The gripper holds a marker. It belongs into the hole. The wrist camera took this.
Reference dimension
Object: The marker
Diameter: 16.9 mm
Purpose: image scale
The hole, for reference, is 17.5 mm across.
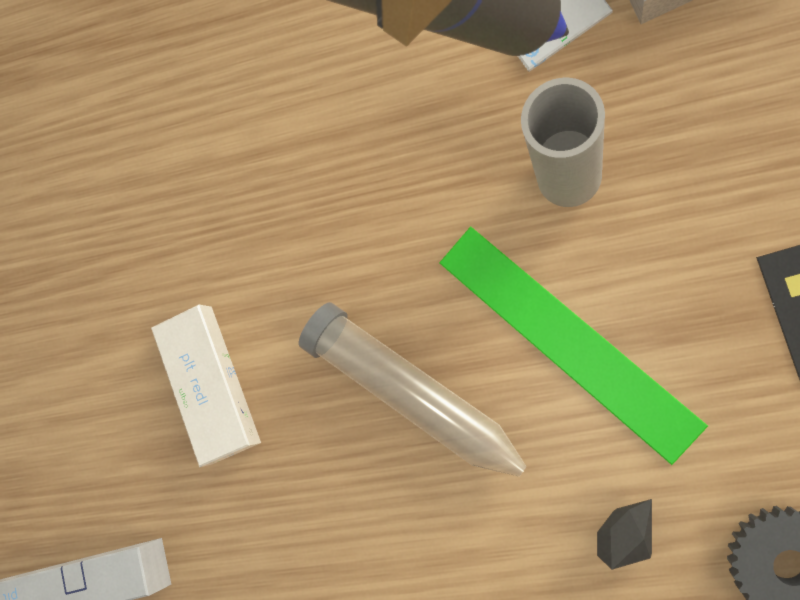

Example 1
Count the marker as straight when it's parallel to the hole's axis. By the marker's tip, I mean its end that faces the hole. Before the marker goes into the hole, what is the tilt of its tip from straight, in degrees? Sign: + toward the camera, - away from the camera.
-14°
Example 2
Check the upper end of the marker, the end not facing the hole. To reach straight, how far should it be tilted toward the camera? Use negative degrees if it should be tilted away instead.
-14°
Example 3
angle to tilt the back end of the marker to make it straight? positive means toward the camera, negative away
-14°
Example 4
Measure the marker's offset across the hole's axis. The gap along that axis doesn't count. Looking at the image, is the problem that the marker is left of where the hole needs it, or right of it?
It's right of it.
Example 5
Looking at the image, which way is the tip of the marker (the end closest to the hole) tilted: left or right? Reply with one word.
right
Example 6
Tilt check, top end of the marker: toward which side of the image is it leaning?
Left
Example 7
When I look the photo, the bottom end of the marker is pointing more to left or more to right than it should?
right
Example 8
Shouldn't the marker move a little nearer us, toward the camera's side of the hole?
Yes
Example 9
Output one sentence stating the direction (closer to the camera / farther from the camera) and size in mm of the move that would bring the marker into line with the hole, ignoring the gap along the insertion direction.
Move it 14.3 mm closer to the camera.
